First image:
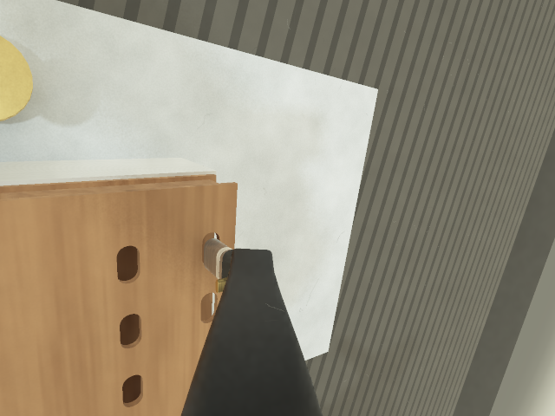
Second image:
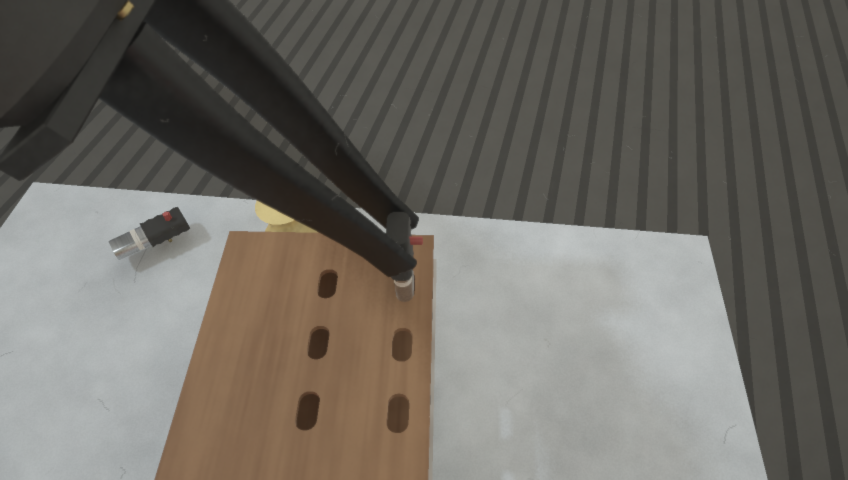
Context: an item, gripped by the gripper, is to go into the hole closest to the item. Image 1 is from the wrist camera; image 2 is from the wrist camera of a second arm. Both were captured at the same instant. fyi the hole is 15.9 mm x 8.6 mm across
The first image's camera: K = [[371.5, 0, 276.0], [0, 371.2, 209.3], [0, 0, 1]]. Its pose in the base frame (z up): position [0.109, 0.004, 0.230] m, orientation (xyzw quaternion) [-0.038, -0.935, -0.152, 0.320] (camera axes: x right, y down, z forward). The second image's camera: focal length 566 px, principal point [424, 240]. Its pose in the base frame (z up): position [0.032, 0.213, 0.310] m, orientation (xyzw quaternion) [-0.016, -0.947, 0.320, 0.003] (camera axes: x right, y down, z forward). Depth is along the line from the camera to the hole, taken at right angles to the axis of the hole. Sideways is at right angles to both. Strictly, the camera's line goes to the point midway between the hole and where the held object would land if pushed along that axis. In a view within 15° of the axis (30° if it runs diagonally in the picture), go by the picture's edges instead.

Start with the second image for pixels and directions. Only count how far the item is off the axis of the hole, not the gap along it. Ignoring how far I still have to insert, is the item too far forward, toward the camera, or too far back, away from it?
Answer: It's too far forward.

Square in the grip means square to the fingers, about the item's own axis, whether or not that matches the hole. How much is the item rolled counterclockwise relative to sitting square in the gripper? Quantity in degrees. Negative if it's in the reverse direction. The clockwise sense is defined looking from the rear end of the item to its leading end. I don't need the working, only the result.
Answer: -0.5

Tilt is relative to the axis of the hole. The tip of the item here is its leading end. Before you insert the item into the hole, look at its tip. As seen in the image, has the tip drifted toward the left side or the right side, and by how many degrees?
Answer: The right side, 2.6 degrees

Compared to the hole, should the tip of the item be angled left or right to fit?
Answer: Left.
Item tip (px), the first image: [211, 253]
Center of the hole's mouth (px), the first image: [210, 249]
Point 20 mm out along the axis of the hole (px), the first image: [234, 265]
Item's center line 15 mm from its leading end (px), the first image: [226, 265]
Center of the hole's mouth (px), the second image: [405, 285]
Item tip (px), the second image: [405, 288]
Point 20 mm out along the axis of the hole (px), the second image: [404, 260]
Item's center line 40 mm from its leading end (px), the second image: [398, 233]
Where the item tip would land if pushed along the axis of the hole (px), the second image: [405, 288]
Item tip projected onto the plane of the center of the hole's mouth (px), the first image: [210, 253]
